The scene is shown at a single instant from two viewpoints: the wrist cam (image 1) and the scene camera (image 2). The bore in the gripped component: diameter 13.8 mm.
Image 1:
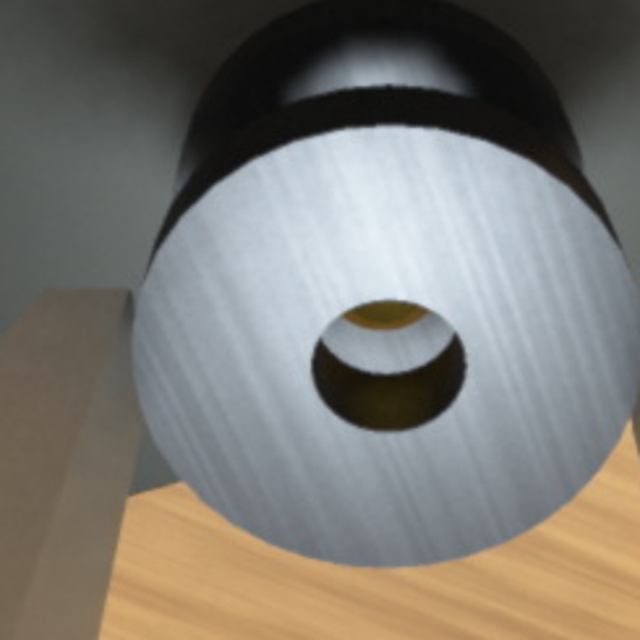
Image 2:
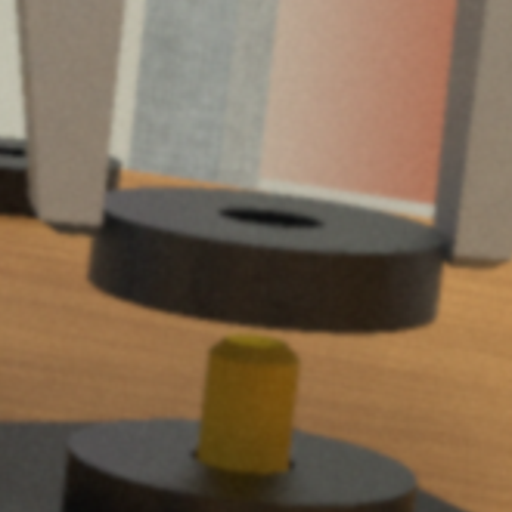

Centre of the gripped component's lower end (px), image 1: (386, 310)
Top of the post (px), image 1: (383, 287)
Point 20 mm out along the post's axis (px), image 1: (387, 397)
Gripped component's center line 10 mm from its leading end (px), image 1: (388, 365)
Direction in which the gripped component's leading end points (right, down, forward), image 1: [-0.01, -0.46, 0.89]
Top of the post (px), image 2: (256, 340)
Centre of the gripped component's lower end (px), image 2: (262, 296)
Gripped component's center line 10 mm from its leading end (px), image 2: (270, 221)
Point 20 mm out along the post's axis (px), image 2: (273, 188)
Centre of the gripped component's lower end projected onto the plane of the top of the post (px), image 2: (257, 339)
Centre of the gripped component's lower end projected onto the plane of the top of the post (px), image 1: (385, 282)
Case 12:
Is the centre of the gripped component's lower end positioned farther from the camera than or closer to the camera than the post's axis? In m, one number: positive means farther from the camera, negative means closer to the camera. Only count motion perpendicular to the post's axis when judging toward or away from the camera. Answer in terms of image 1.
-0.0006
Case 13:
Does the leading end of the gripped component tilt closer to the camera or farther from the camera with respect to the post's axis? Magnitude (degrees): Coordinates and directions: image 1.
0°
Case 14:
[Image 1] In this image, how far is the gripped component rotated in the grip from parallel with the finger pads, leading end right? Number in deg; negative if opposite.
0
